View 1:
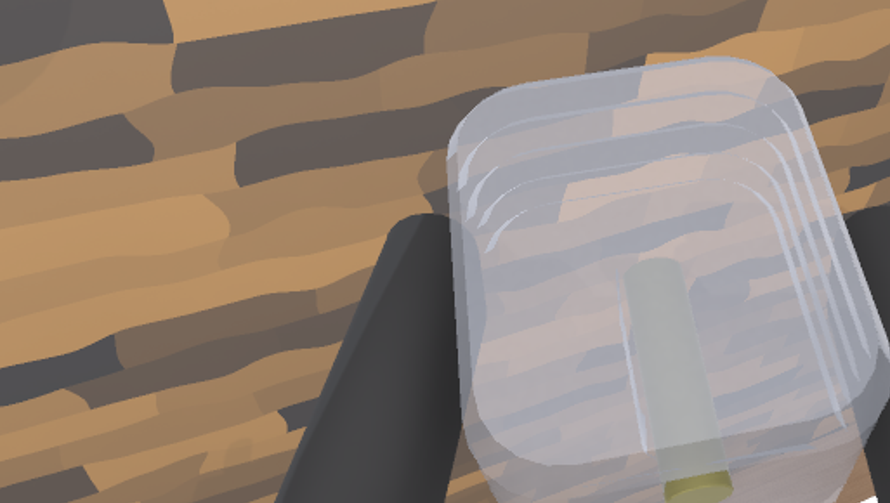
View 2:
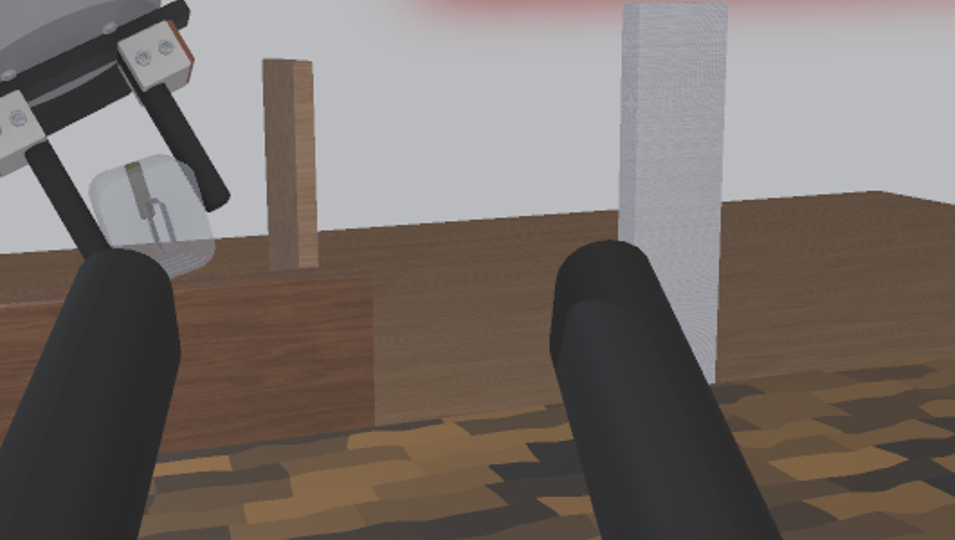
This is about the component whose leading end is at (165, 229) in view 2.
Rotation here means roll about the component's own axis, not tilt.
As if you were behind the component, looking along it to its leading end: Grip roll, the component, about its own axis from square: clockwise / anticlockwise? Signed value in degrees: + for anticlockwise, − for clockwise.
10
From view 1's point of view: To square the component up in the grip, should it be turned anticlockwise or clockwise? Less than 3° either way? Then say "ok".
clockwise
